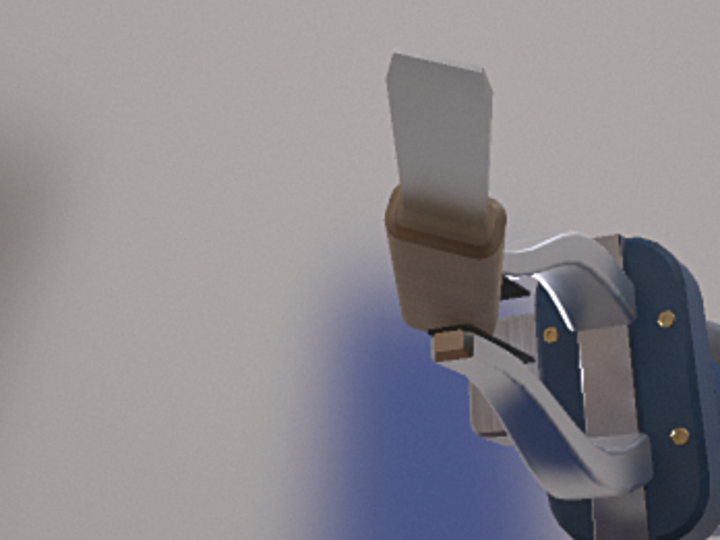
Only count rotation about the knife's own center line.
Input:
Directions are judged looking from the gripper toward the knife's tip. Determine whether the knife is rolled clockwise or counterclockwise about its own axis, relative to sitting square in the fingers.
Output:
counterclockwise
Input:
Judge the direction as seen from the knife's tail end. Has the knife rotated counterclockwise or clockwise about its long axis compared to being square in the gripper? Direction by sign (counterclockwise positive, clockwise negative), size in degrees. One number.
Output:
17
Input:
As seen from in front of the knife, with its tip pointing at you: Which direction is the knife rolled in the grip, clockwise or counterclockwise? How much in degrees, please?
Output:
17° clockwise
